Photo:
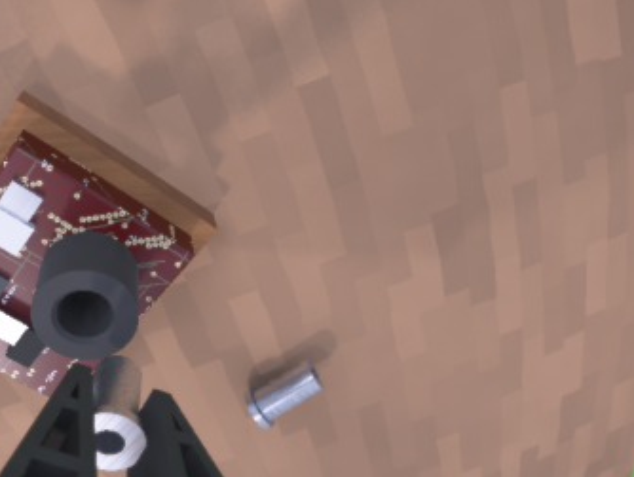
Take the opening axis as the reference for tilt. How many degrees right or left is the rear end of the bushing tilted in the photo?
4° left.
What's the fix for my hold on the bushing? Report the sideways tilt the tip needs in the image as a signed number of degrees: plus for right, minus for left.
-4°
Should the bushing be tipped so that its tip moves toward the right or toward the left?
Its tip should move toward the left.
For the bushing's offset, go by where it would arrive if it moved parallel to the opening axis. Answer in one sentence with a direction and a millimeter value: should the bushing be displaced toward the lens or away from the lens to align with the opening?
It should be displaced 9 mm toward the lens.
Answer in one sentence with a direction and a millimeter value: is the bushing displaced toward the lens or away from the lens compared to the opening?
It is displaced 9 mm away from the lens.
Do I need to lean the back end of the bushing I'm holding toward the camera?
No.
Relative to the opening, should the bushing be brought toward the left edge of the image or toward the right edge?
It should be brought toward the left edge.
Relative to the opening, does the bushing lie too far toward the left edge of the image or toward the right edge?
It lies too far toward the right edge.
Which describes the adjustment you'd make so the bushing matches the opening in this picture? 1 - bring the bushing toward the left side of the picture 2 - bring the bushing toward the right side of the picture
1
